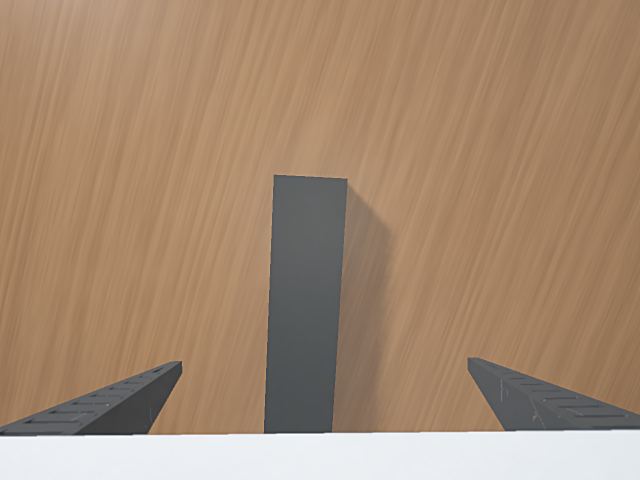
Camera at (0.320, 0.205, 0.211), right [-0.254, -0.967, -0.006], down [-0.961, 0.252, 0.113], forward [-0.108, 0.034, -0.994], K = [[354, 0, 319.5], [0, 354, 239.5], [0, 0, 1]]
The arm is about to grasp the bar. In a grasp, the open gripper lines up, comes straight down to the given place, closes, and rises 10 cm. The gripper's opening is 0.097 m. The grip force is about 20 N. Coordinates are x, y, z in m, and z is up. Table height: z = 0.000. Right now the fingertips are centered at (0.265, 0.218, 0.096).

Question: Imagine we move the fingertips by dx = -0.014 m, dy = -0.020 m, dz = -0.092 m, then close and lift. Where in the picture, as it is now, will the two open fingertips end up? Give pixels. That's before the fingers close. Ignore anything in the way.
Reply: (281, 308) and (442, 306)

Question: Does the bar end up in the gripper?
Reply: No

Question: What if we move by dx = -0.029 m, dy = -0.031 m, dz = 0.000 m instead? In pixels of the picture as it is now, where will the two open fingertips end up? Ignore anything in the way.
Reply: (291, 423) and (572, 420)

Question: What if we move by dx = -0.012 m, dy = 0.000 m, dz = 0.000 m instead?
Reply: (192, 399) and (474, 396)

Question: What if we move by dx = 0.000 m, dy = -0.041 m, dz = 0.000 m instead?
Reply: (297, 337) and (586, 334)

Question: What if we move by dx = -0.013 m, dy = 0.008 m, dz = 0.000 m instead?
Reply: (170, 406) and (451, 403)

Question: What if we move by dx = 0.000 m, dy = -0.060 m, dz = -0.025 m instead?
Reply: (348, 302) and (589, 299)

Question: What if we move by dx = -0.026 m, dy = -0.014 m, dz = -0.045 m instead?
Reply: (263, 365) and (469, 362)

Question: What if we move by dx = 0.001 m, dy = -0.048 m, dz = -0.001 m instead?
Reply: (317, 329) and (605, 326)
